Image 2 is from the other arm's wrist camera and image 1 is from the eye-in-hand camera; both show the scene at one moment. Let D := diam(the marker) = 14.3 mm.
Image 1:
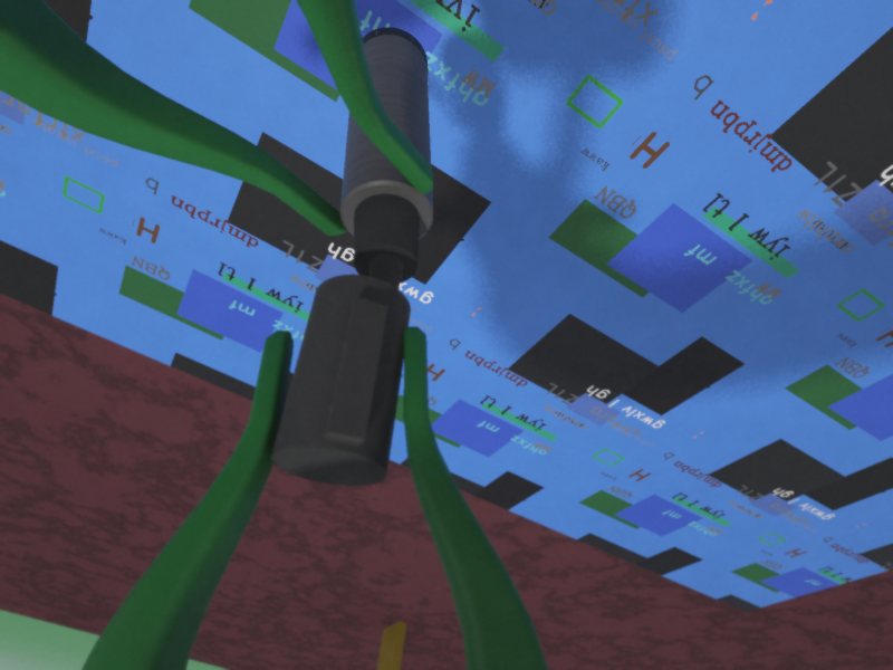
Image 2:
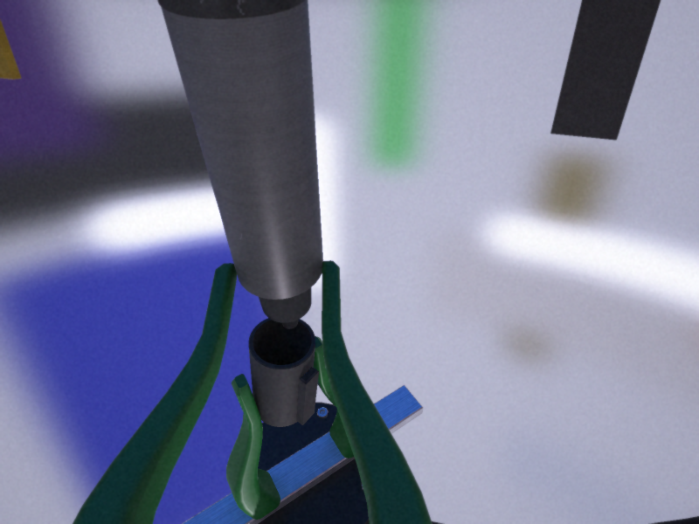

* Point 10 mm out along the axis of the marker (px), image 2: [293, 342]
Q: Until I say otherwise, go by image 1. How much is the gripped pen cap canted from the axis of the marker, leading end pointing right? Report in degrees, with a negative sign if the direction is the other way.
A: 7
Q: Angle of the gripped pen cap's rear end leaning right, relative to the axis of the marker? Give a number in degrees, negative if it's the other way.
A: -7
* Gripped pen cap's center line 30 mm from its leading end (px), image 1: [332, 456]
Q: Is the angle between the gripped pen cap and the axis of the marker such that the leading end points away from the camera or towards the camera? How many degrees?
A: Towards, 1 degree
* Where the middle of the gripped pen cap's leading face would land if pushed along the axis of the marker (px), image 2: [281, 335]
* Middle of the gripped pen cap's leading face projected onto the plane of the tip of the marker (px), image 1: [363, 293]
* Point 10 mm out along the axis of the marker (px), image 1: [384, 344]
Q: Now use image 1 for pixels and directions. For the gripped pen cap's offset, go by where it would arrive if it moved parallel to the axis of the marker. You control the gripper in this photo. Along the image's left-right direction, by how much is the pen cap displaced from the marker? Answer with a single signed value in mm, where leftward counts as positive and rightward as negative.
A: +4.1 mm
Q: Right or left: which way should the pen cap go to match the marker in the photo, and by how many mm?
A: Right, 4.1 mm
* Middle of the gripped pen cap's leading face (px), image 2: [282, 340]
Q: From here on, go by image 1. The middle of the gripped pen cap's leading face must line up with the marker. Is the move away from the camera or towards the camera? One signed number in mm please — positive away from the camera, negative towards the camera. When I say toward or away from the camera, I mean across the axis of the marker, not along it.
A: 2.0
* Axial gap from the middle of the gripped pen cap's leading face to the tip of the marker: 2.3 mm
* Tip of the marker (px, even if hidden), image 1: [385, 300]
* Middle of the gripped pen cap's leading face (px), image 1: [363, 303]
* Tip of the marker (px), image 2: [290, 322]
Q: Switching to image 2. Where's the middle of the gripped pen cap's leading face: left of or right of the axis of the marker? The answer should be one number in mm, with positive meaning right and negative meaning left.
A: -2.9
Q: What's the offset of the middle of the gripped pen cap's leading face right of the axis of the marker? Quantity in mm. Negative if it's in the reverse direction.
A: -2.9
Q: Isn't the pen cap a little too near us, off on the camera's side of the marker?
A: Yes
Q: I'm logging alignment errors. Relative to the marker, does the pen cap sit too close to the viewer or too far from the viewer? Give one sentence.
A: It sits too close to the viewer.
